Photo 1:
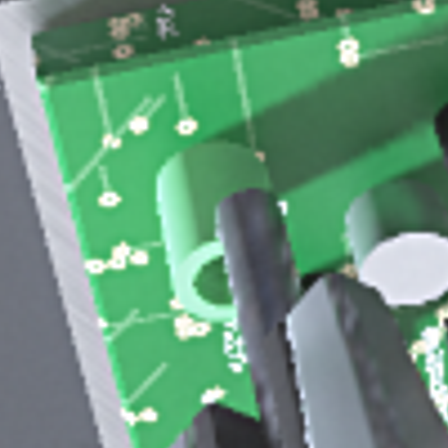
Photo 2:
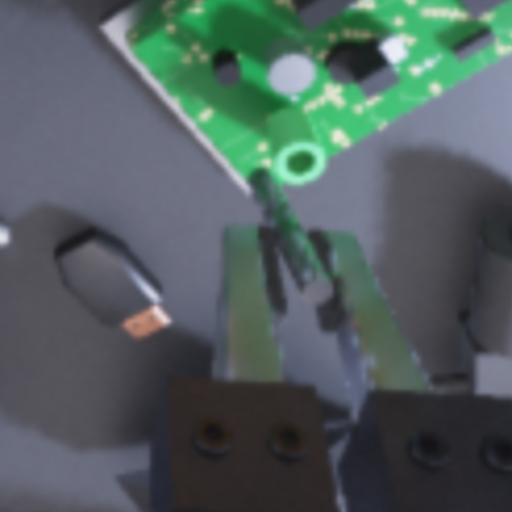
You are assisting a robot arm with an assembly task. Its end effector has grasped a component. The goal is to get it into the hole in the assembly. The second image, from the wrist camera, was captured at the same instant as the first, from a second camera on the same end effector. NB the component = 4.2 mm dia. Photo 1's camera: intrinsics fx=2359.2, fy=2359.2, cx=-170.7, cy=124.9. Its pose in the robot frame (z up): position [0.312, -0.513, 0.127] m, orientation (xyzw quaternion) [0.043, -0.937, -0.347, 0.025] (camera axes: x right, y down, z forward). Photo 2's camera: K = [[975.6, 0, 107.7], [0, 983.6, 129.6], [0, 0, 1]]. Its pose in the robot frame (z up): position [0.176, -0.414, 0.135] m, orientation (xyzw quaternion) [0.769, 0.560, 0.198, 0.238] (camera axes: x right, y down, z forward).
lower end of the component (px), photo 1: (247, 210)
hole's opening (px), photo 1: (232, 280)
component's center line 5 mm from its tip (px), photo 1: (262, 272)
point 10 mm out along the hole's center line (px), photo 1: (255, 394)
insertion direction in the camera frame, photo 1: [-0.02, -0.65, 0.76]
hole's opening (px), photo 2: (300, 162)
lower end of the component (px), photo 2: (259, 178)
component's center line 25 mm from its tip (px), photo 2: (312, 281)
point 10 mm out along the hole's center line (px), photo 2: (314, 205)
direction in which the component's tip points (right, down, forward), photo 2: [-0.15, -0.50, 0.86]
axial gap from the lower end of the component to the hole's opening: 0 mm
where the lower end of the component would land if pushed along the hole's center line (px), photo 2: (259, 176)
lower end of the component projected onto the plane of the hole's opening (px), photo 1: (246, 205)
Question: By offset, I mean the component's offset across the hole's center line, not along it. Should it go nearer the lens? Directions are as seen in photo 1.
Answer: No
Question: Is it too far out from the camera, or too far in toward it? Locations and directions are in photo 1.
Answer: Too far in toward the camera, 6 mm.
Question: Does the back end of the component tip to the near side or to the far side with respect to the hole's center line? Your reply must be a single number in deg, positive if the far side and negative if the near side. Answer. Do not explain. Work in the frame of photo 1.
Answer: 8.5
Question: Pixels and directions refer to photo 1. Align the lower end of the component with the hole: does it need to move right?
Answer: no
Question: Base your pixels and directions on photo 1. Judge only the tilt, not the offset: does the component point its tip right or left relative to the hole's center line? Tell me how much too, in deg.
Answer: left, 0.7 deg
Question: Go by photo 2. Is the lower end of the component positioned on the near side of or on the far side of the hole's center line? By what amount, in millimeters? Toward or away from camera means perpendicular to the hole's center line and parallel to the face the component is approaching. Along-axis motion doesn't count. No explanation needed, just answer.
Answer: 0 mm
